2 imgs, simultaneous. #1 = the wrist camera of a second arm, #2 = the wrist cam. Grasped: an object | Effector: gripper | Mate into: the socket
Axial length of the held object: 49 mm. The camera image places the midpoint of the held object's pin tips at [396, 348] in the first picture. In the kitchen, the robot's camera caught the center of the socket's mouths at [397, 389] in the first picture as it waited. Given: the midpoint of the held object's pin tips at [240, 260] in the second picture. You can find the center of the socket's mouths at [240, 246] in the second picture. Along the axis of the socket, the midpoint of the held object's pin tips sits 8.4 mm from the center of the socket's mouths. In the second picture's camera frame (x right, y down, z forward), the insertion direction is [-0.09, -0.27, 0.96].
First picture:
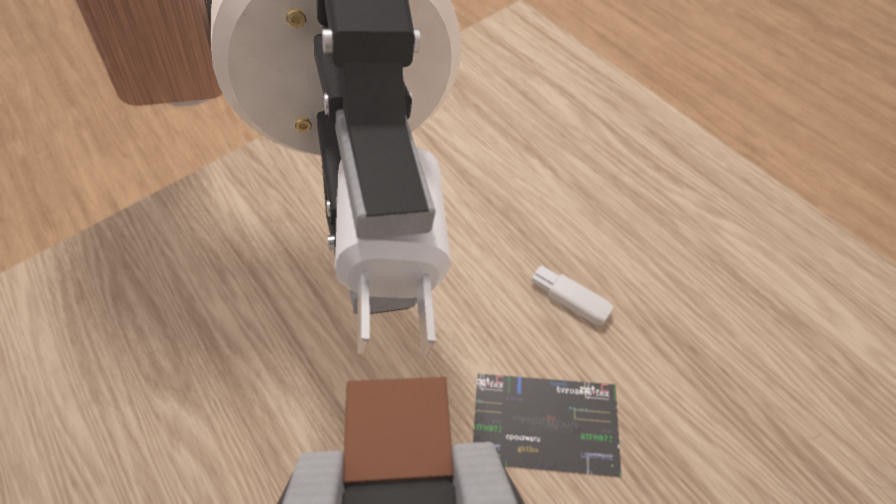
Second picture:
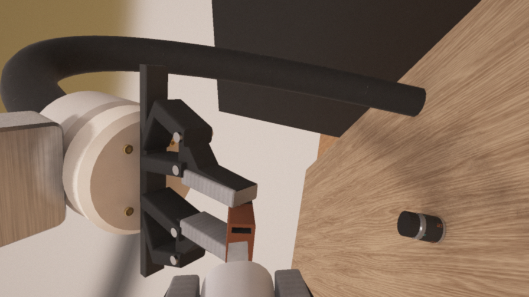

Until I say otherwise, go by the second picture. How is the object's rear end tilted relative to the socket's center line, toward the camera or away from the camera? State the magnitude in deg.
Toward, 1 degree

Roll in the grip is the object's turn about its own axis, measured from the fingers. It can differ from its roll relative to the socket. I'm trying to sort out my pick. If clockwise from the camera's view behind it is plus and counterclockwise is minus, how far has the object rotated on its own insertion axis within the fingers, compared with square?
-5°

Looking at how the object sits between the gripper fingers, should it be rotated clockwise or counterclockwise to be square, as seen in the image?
Clockwise

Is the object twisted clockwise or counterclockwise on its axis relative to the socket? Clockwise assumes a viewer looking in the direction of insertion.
Counterclockwise

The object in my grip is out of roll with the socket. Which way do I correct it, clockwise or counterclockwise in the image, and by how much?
Clockwise, by 11°.
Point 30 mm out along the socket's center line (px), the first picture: [394, 259]
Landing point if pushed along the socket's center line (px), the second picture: [239, 246]
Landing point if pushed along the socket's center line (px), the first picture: [397, 389]
